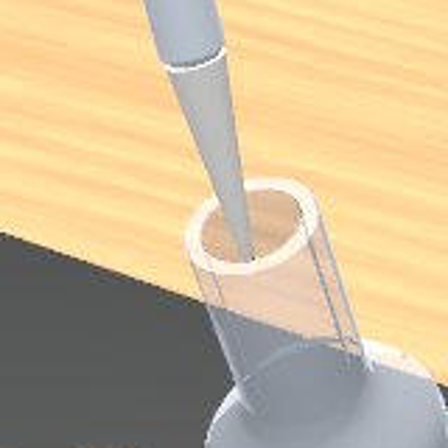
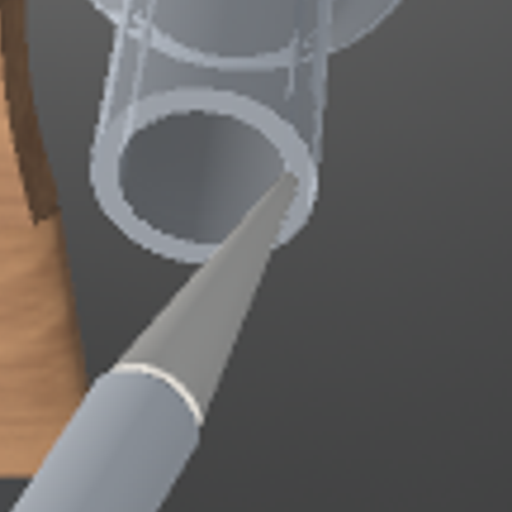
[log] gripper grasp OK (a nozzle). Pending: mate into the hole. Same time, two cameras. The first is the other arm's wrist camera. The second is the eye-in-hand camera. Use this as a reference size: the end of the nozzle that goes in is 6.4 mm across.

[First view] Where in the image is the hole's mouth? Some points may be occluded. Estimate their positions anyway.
[250, 225]
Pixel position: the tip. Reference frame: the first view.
[248, 260]
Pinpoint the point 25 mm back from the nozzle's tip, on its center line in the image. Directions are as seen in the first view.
[188, 33]
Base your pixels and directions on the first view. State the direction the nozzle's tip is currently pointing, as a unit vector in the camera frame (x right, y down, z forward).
[0.25, 0.80, 0.55]
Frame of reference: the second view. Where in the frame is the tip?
[290, 179]
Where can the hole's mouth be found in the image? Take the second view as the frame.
[202, 178]
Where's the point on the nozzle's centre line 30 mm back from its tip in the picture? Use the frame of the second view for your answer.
[97, 490]
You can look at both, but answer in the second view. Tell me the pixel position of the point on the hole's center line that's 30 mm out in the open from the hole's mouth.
[155, 504]
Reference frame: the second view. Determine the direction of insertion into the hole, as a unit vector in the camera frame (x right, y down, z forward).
[0.23, -0.61, 0.76]
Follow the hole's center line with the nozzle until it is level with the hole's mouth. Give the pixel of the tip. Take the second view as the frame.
[291, 175]
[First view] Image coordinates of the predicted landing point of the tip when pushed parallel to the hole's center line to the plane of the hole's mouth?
[249, 262]
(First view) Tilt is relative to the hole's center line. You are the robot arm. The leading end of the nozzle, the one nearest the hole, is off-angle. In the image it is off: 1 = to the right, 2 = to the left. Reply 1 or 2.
2
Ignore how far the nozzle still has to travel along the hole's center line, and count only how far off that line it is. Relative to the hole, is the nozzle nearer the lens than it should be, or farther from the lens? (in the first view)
Nearer
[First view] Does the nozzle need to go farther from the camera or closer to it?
Farther from the camera, by 6 mm.
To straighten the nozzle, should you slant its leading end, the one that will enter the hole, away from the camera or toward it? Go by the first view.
away
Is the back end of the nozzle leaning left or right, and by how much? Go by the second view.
Left, 18°
